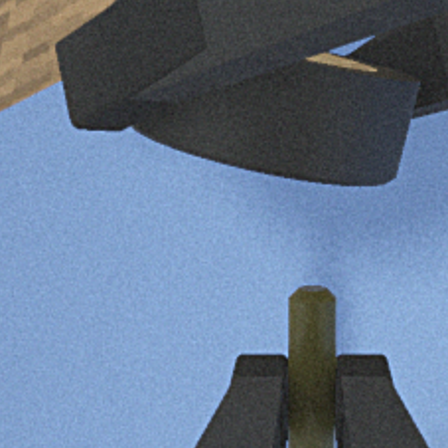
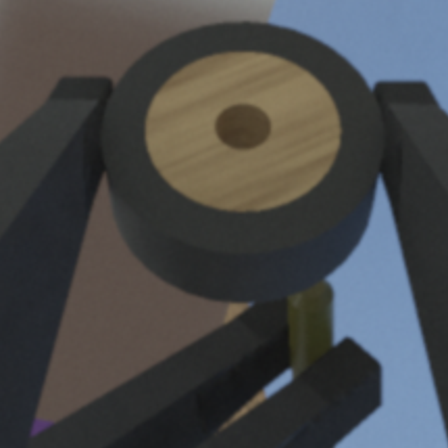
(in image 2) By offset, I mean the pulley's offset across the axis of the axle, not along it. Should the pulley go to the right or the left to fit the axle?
It should go to the right.
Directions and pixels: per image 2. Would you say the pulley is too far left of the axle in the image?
Yes
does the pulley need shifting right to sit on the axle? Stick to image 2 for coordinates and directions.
yes
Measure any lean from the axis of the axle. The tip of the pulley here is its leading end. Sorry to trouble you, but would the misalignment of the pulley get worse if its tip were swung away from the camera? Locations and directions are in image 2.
Yes
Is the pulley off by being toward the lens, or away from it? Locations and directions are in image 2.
Away from the lens, 1.8 mm.
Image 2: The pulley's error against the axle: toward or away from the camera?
Away
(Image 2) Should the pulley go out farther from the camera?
No
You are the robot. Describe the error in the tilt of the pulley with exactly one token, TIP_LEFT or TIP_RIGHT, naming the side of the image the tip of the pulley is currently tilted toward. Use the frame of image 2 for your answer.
TIP_LEFT
